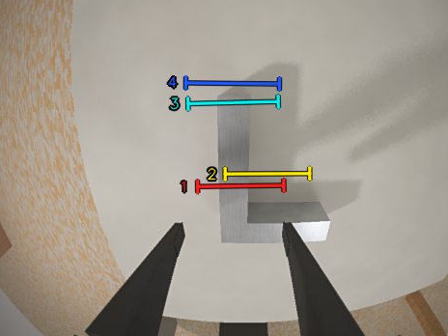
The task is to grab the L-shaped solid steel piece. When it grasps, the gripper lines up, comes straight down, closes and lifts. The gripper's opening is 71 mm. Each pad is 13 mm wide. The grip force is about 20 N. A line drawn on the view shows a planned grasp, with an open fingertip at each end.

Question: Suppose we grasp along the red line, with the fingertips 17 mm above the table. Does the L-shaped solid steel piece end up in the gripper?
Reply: Yes
